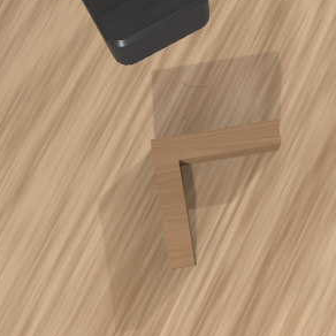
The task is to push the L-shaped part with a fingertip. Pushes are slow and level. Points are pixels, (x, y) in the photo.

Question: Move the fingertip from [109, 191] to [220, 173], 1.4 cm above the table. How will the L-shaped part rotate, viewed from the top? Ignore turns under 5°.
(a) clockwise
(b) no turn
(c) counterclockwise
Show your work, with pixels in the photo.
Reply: In the photo, it goes mostly right.
The center of mass is at [198, 176].
The push's line passes through the center of mass.
Pushing right, through the center of mass, slides it with almost no turn.
Answer: b
